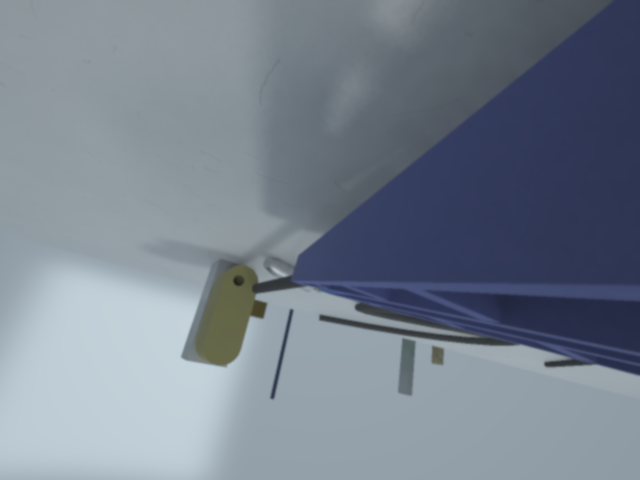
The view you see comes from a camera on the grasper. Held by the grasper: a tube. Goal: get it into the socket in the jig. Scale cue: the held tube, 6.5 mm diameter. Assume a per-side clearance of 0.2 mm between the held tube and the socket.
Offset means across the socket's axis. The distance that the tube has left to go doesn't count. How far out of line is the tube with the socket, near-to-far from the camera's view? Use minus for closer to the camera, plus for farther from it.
+9 mm

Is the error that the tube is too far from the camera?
Yes

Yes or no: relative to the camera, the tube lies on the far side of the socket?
Yes

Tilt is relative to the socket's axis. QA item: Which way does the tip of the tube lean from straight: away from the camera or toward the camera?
The tip leans 3° away from the camera.

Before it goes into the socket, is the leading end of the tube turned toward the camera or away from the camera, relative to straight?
away

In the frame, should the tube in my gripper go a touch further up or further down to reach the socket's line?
up
